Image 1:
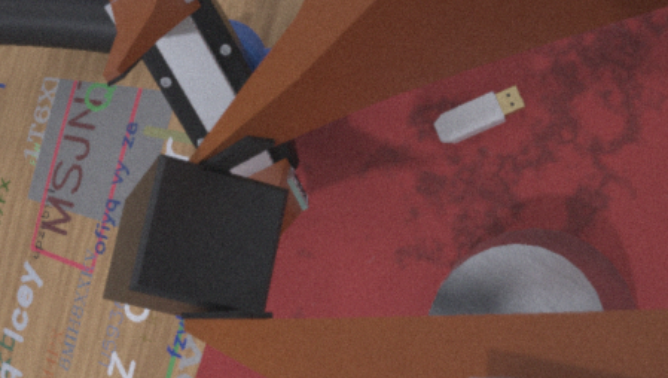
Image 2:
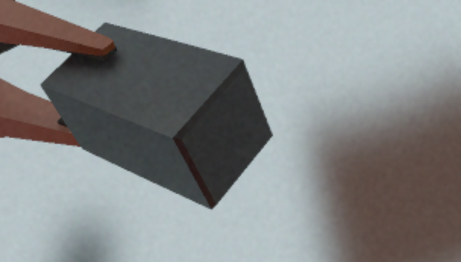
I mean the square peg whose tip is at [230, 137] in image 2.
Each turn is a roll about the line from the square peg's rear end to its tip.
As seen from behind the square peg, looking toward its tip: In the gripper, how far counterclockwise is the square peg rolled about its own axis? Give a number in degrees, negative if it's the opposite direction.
-11

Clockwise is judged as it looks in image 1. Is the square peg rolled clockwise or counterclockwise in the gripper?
Clockwise

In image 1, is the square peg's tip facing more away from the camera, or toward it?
Away
